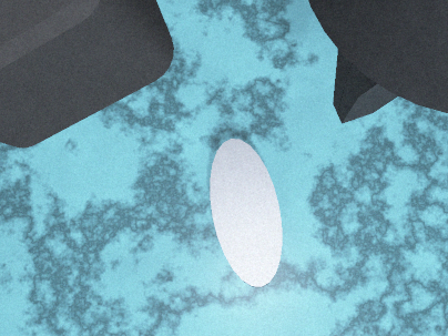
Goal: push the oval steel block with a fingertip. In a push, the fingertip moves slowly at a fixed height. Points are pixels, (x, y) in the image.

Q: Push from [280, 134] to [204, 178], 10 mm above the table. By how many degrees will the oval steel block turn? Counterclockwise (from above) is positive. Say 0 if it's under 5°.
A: 40
